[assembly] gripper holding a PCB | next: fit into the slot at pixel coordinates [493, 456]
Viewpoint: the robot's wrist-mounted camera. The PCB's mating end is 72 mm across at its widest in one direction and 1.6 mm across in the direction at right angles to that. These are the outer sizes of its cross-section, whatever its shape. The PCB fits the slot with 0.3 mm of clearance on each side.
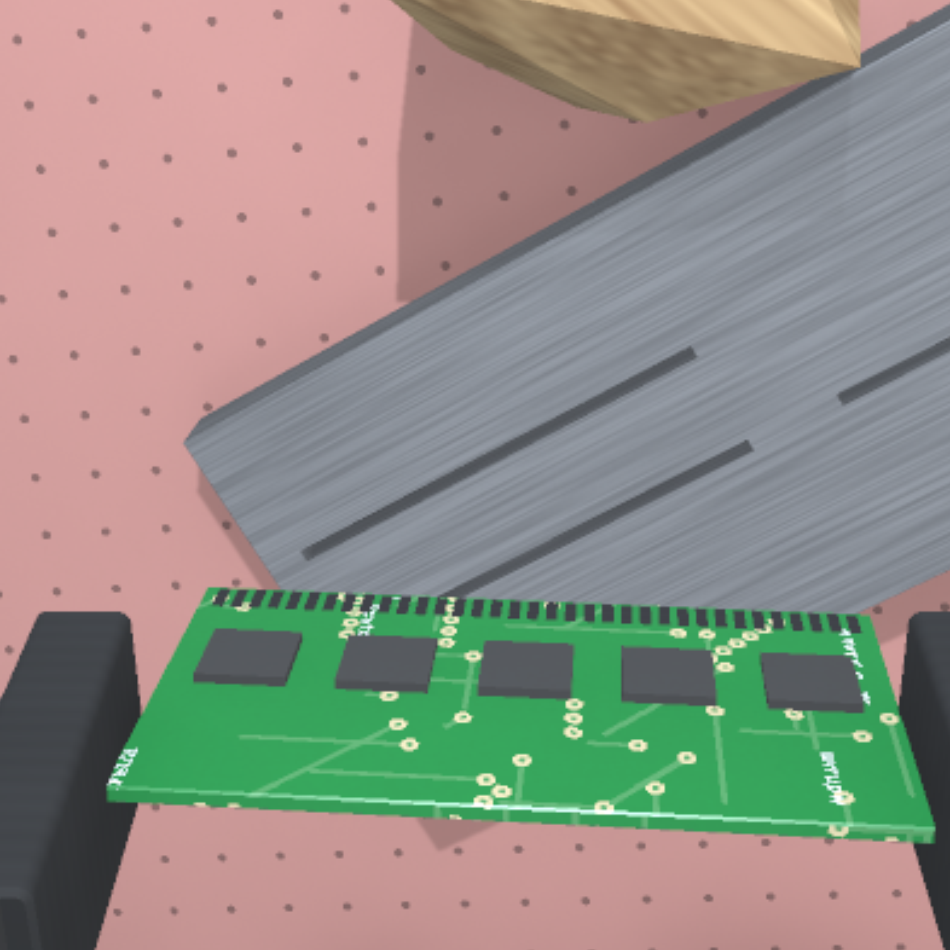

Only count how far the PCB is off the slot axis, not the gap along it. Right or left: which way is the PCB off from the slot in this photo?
It's off to the right.
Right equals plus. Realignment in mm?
-9 mm
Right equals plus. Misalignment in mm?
9 mm
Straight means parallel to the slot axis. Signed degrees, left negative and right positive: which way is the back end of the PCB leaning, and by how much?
+2°
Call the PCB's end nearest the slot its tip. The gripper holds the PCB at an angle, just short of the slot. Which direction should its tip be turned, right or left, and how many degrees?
Right, 2 degrees
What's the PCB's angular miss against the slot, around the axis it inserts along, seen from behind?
32 degrees clockwise
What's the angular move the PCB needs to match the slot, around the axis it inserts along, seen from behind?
32 degrees counterclockwise
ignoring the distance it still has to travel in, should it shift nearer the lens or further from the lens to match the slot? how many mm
further from the lens, 18 mm
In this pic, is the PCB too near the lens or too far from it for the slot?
Too near
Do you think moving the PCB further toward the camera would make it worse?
Yes
